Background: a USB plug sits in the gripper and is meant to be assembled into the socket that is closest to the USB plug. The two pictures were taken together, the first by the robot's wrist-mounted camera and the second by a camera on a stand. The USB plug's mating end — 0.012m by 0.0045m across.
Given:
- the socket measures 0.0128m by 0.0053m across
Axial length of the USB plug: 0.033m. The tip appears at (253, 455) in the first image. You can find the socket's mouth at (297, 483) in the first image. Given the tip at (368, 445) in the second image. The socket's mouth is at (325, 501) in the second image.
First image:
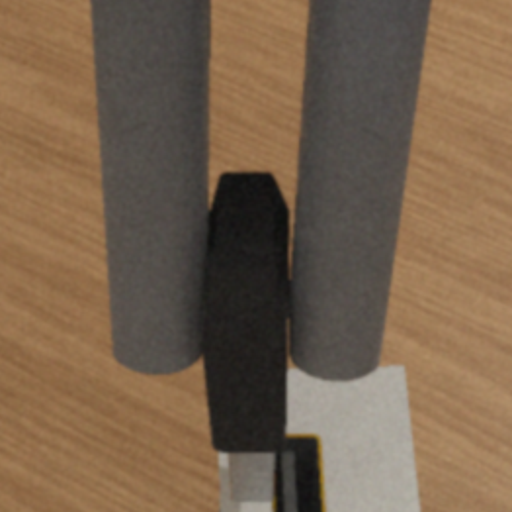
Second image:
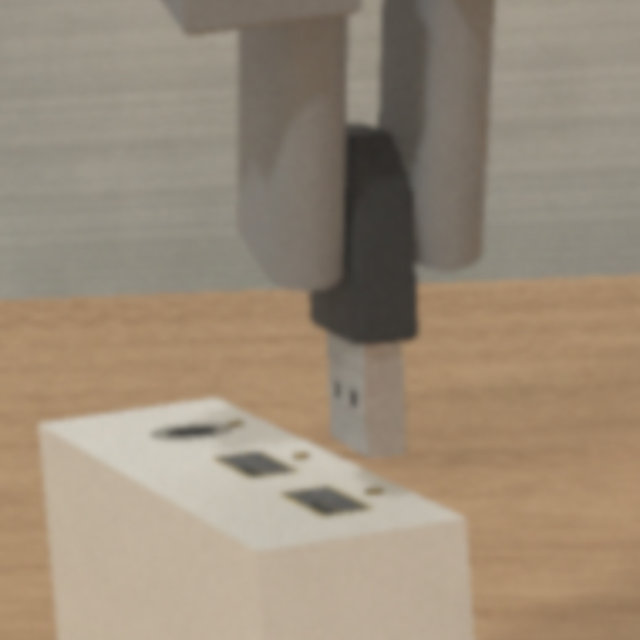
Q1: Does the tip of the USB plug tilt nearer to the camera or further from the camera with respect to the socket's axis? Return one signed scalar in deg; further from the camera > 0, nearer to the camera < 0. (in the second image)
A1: 0
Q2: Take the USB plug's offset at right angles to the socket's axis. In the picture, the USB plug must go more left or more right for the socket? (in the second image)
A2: More left
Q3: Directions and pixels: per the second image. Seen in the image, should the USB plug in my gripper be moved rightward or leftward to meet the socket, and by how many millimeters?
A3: Leftward, 4.9 mm
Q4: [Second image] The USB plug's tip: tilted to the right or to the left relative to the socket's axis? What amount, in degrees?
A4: Left, 2°
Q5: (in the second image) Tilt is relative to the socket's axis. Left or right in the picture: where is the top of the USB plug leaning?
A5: Right
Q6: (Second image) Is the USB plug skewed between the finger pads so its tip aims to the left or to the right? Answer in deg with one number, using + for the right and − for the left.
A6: -3
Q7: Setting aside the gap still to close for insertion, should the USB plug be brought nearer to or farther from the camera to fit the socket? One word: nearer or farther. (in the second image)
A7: nearer
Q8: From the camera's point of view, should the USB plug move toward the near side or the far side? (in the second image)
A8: Toward the near side.
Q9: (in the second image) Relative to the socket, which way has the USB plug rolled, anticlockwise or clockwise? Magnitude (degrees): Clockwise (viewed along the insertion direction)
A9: Clockwise, 3°
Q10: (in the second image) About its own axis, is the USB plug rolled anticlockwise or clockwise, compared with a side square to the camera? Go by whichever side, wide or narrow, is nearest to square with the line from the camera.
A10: Anticlockwise
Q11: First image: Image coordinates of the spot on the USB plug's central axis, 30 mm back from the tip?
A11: (245, 249)
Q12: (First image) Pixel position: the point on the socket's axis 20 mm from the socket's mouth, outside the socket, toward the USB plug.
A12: (308, 371)
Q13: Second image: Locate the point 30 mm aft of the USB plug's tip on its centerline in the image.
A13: (356, 159)
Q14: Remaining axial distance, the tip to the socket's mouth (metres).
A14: 0.0052 m
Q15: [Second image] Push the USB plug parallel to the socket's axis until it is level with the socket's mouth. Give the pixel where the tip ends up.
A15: (372, 494)
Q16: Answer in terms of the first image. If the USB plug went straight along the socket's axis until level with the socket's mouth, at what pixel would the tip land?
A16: (253, 481)
